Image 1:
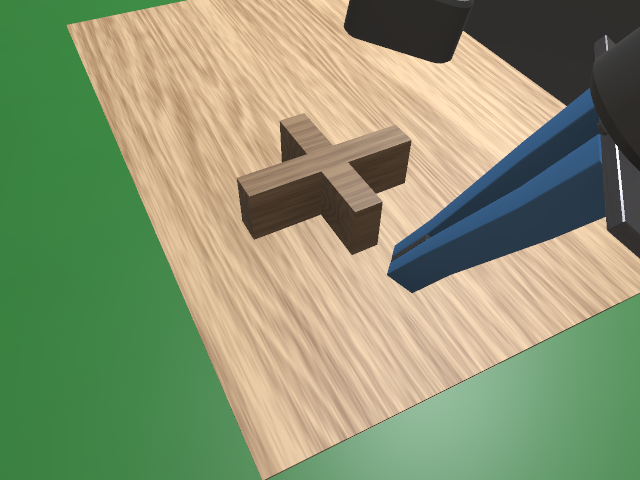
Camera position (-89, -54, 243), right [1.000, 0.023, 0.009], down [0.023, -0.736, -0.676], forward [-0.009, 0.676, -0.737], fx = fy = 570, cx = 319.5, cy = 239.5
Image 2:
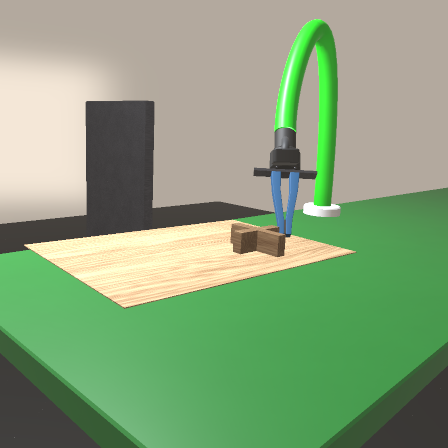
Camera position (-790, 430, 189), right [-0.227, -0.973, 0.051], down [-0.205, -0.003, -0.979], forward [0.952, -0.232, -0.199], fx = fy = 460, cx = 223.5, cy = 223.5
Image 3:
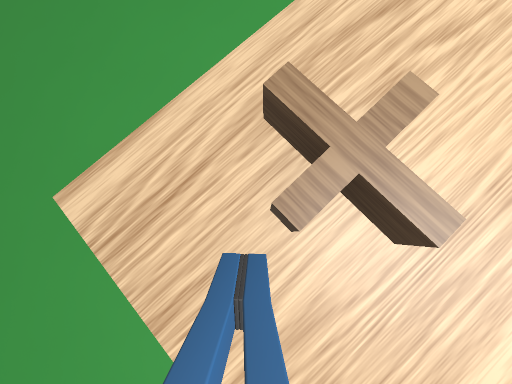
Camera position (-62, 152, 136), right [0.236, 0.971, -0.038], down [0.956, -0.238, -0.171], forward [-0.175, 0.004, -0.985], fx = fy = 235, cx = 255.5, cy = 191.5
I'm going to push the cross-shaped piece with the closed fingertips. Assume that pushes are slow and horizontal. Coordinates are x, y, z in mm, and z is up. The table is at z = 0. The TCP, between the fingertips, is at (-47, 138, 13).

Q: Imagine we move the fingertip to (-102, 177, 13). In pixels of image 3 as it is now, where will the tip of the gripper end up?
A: (290, 148)

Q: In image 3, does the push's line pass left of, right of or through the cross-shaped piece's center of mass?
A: Left of it

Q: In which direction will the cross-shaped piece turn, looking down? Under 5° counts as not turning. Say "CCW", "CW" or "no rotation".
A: CW

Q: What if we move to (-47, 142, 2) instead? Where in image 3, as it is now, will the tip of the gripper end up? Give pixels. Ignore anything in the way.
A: (253, 262)

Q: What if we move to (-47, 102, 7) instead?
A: (178, 283)

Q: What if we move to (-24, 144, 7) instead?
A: (267, 309)

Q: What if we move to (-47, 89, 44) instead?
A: (110, 311)

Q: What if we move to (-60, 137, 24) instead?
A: (234, 244)
